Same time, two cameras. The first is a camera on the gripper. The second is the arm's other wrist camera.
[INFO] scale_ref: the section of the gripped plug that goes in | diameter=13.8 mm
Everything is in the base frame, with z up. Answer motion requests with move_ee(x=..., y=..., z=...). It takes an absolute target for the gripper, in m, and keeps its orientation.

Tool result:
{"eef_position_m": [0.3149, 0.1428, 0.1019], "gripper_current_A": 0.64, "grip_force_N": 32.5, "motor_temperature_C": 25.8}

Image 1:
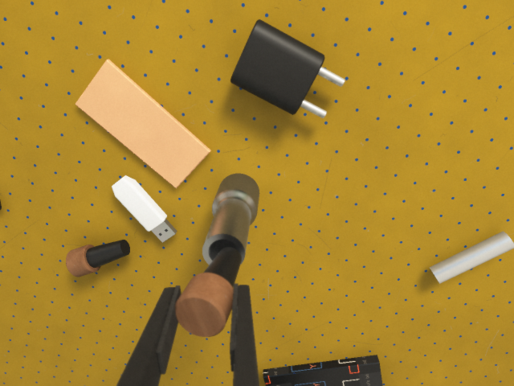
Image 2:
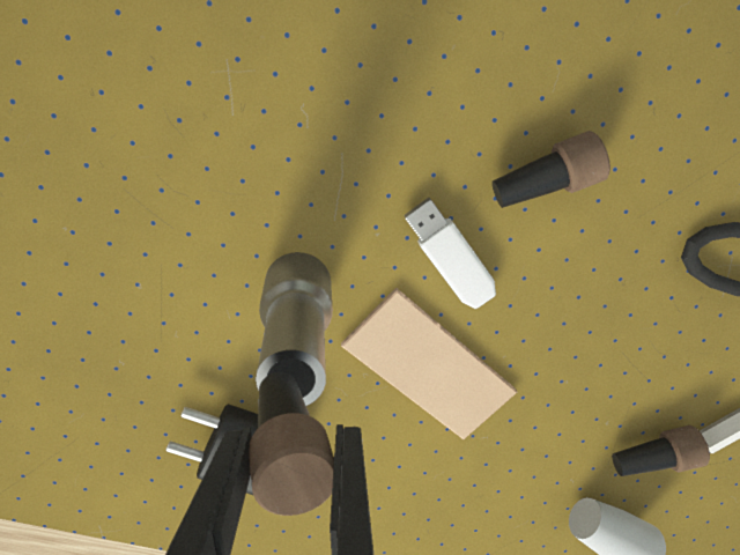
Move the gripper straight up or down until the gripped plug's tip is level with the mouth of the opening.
move_ee(x=0.3149, y=0.1428, z=0.0978)
